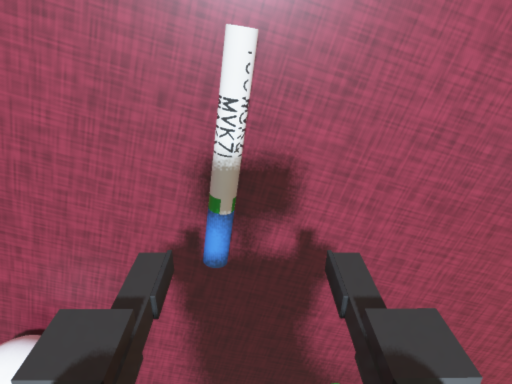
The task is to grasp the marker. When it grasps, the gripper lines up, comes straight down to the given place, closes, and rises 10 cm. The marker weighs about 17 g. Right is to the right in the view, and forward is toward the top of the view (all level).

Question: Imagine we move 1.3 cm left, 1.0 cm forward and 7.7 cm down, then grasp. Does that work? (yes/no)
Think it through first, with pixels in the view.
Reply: Open fingertips: [176, 164] and [277, 165]
Their height above the table: 0.5 cm
Way in: clear.
The fingers overlap it by 1.2 cm from their tips.
Width at the pads: 1.6 cm
Once gripped, the pads press on it about 5° from head-on.
Weight: about 17 g
Center of mass: [226, 162], 0.3 cm horizontally from the middle of where it's gripped
The pads can hold that.
Answer: yes
